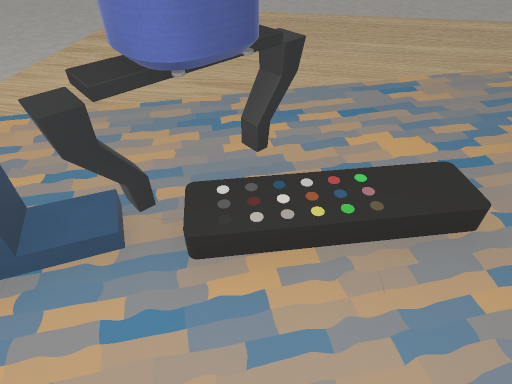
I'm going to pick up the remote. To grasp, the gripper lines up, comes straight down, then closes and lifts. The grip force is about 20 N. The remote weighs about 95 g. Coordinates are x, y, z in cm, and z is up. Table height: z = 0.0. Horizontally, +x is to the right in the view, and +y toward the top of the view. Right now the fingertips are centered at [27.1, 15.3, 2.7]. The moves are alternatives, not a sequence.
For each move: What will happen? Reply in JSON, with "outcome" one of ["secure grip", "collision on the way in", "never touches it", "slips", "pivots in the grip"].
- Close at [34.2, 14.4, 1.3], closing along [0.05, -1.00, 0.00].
{"outcome": "secure grip"}
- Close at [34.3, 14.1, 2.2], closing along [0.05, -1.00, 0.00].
{"outcome": "never touches it"}
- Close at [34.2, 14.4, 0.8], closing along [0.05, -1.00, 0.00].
{"outcome": "secure grip"}
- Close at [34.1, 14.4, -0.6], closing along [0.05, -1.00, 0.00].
{"outcome": "collision on the way in"}
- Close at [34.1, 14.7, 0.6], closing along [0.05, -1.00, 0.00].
{"outcome": "secure grip"}
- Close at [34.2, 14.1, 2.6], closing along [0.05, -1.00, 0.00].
{"outcome": "never touches it"}
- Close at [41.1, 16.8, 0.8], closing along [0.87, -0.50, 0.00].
{"outcome": "slips"}
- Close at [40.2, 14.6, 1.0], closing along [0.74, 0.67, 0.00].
{"outcome": "collision on the way in"}
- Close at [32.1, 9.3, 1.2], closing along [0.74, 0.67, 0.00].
{"outcome": "collision on the way in"}
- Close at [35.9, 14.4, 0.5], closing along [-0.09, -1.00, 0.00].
{"outcome": "secure grip"}
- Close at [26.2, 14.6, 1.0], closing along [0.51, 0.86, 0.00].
{"outcome": "slips"}
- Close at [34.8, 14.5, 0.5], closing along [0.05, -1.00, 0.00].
{"outcome": "secure grip"}
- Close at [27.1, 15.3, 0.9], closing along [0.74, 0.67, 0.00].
{"outcome": "slips"}
